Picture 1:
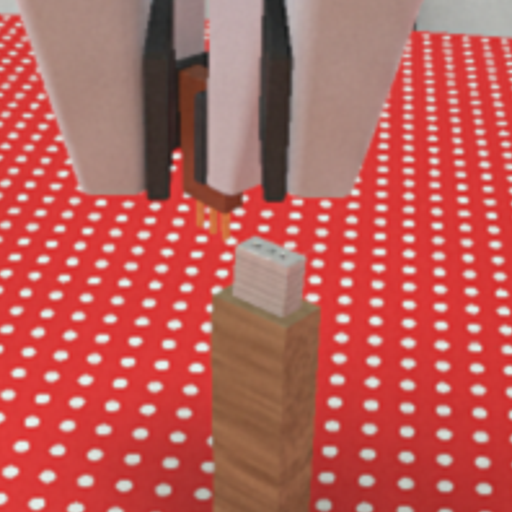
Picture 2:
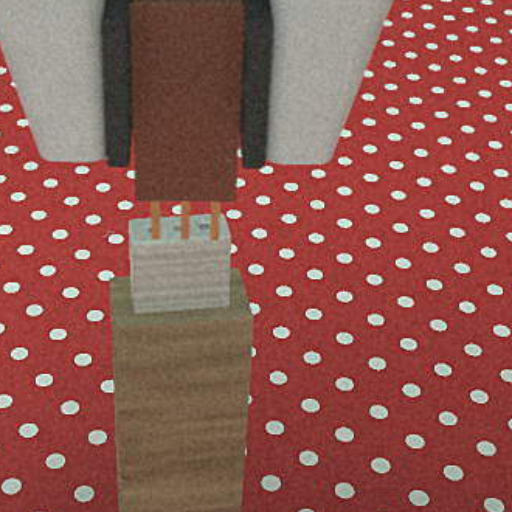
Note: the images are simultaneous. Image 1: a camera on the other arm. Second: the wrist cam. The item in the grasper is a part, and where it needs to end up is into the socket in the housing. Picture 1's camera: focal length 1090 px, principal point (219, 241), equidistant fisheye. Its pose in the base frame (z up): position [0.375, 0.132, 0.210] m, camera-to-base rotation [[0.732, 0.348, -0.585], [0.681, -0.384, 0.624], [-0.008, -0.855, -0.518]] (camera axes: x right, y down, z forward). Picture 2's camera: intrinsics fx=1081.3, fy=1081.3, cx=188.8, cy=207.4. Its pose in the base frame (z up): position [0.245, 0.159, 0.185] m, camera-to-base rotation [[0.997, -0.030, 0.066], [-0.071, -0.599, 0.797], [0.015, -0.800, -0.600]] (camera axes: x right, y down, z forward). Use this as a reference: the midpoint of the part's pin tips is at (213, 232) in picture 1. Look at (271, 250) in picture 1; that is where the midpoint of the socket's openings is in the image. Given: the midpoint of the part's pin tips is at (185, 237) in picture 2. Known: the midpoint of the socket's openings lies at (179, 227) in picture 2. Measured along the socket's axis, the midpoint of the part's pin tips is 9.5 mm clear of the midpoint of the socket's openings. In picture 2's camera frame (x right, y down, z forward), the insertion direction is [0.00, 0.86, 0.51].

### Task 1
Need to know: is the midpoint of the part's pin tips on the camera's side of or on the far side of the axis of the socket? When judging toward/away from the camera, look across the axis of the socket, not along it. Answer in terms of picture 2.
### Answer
Camera's side

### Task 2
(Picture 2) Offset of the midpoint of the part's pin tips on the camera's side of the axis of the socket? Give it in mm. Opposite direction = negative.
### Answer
+18

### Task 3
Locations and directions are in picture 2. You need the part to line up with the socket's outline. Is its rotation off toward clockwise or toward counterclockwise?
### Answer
It's off toward clockwise.

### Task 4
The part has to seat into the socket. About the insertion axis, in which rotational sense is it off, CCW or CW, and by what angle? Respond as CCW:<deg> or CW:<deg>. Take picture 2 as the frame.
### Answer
CW:8

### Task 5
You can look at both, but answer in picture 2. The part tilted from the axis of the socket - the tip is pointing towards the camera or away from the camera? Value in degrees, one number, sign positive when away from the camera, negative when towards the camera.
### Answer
+6

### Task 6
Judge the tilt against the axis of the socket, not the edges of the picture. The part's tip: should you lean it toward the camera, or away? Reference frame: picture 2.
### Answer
toward
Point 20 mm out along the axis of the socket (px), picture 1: (279, 159)
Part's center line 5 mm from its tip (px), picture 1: (212, 209)
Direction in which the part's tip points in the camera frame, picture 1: [0.01, 0.86, 0.52]
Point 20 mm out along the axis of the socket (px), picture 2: (178, 94)
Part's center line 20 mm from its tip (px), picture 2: (186, 92)
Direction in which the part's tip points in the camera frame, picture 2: [-0.01, 0.80, 0.60]
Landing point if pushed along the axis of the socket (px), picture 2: (185, 302)
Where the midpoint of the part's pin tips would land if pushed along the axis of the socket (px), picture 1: (210, 277)
